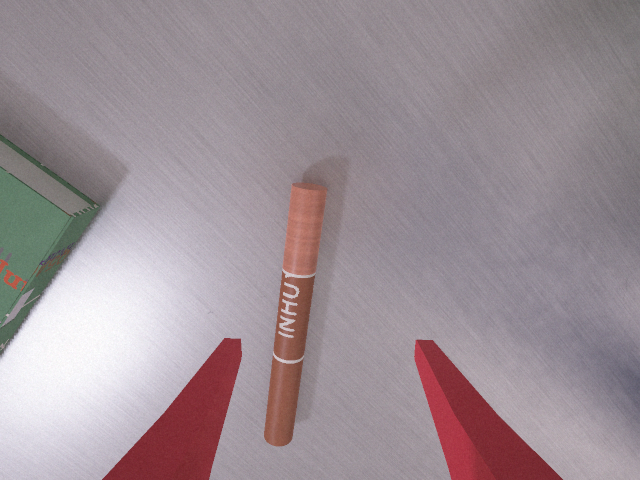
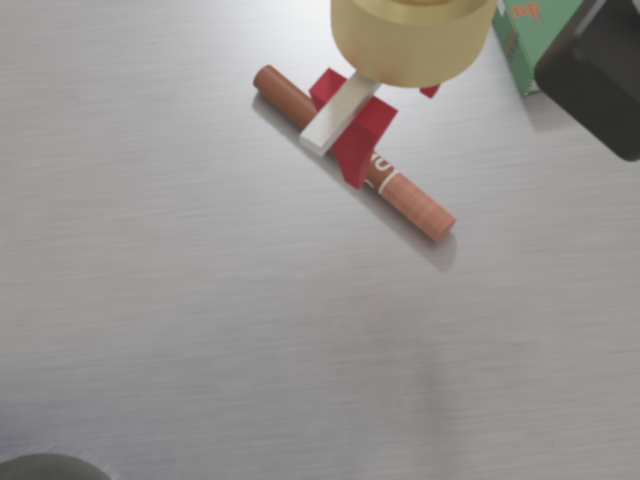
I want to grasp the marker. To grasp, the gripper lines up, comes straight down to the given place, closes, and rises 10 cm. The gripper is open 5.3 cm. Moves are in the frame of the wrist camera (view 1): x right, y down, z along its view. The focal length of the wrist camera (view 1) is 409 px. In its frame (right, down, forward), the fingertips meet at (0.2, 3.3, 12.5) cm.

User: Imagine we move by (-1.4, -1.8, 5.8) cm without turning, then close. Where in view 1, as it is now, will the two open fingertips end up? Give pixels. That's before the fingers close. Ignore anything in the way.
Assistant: (235, 273) and (354, 274)

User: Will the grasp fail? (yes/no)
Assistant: yes
